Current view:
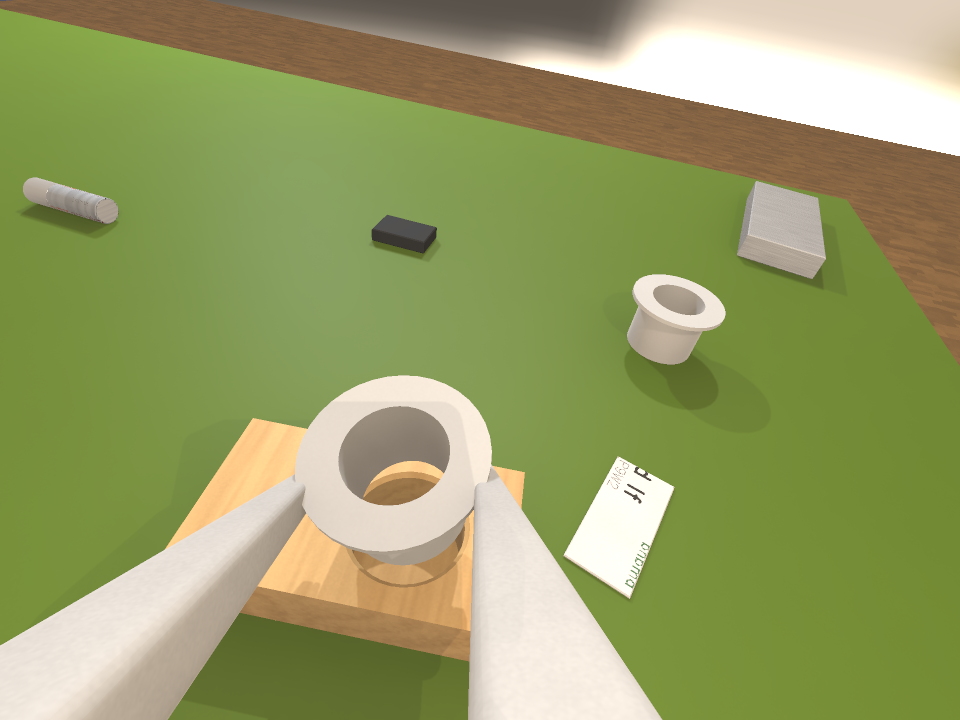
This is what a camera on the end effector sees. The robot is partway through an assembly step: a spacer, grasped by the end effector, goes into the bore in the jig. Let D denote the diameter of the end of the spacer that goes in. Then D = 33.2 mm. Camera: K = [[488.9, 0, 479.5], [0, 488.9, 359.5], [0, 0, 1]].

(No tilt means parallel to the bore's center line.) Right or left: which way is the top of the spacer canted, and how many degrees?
Left, 7 degrees
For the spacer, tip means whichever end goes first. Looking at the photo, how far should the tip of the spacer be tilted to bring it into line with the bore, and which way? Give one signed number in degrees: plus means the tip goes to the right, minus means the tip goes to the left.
-7°
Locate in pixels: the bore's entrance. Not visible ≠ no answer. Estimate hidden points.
(408, 524)
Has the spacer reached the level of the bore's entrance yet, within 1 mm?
no
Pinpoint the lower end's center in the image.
(408, 502)
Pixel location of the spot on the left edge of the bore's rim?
(349, 524)
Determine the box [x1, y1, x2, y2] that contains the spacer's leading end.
[347, 449, 468, 565]
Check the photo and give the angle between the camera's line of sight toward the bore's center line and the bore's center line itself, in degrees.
29
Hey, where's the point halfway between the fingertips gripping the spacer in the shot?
(405, 464)
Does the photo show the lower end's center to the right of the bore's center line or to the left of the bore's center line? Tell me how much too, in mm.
0 mm
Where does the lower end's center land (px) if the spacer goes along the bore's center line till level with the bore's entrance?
(407, 524)
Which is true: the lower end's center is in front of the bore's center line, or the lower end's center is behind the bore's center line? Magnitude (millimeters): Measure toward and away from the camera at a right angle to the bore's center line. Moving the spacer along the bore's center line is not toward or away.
0 mm
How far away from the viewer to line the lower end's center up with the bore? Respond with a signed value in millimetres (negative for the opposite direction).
0
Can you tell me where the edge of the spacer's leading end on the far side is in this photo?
(409, 449)
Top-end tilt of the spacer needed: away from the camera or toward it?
The top end needs tilting 8° away from the camera.
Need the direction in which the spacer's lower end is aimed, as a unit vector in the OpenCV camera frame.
[0.00, 0.64, 0.77]
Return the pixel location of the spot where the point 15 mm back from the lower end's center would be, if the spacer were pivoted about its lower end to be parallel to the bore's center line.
(409, 470)
